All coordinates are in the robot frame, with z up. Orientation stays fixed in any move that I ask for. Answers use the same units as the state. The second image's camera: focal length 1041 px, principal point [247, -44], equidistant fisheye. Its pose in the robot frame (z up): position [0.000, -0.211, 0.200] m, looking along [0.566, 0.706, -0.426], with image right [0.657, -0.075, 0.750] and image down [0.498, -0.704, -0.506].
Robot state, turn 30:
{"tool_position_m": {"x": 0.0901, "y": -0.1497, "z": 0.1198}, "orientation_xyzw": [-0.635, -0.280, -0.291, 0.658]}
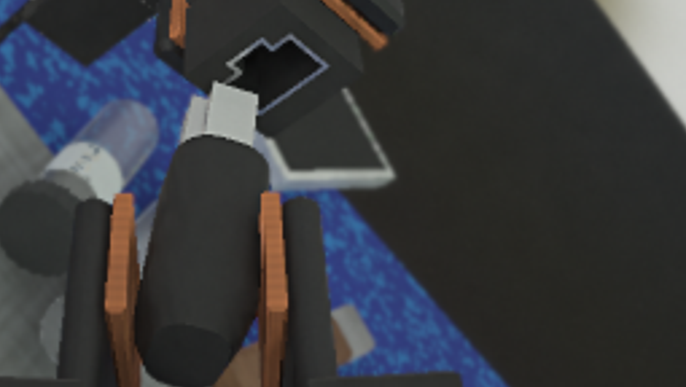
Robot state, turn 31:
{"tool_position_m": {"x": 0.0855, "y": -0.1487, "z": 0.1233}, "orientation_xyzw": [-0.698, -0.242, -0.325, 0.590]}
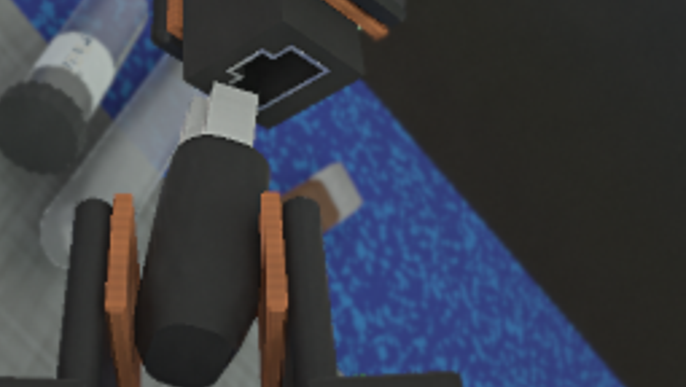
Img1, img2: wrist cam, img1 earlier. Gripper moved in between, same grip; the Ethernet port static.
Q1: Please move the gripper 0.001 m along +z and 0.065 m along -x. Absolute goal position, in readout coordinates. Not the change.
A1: {"x": 0.0205, "y": -0.1487, "z": 0.1243}
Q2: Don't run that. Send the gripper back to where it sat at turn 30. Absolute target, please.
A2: {"x": 0.0901, "y": -0.1497, "z": 0.1198}
